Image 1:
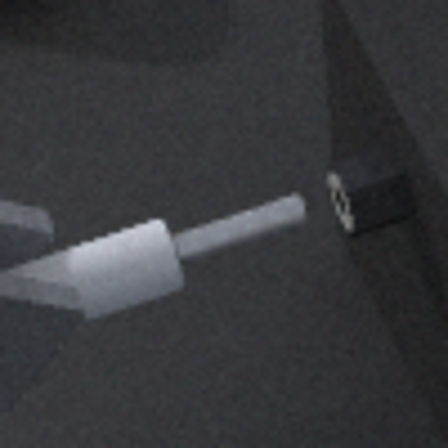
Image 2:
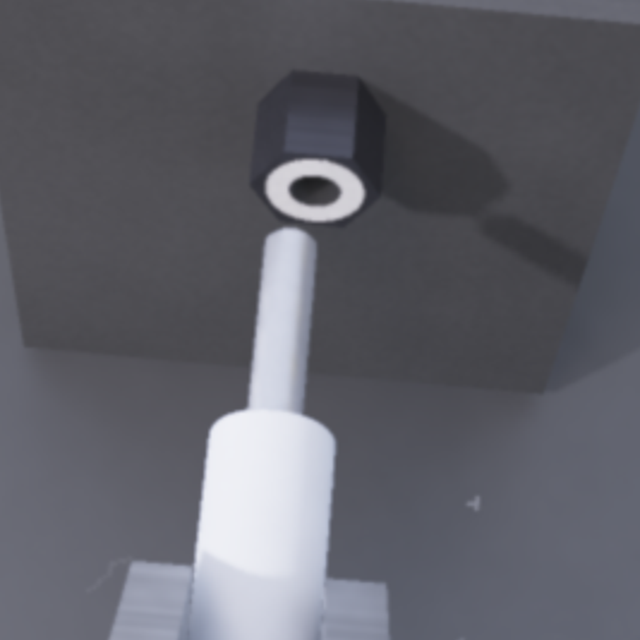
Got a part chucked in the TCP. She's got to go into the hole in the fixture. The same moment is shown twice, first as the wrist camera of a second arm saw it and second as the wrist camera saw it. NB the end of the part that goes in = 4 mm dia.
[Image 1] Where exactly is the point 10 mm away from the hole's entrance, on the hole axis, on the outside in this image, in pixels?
[266, 225]
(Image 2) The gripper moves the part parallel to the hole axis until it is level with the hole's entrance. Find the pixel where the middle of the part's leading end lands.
[296, 195]
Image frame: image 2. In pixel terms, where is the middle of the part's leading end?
[291, 238]
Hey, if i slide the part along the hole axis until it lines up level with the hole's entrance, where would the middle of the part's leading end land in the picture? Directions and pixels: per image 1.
[337, 197]
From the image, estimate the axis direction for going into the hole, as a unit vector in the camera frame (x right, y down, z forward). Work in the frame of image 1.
[0.92, -0.33, 0.19]
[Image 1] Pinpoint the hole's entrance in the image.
[340, 201]
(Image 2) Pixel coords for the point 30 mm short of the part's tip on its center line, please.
[258, 592]
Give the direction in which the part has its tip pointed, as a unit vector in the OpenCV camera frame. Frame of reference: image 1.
[0.92, -0.34, 0.18]
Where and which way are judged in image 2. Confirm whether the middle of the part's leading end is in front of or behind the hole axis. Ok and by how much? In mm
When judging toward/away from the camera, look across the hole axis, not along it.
Behind, 0.9 mm
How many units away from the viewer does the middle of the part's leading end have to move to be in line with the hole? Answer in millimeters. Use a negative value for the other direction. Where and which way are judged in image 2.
-0.9
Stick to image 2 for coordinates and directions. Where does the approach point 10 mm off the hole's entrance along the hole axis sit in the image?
[305, 295]
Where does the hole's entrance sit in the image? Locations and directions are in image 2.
[315, 190]
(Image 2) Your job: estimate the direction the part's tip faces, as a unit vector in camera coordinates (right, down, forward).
[0.07, -0.86, 0.50]
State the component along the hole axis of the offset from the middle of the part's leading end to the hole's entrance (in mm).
4.2 mm
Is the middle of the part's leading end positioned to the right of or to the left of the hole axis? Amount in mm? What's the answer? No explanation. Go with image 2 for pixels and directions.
Left, 1.5 mm
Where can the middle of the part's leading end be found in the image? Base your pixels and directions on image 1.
[306, 207]
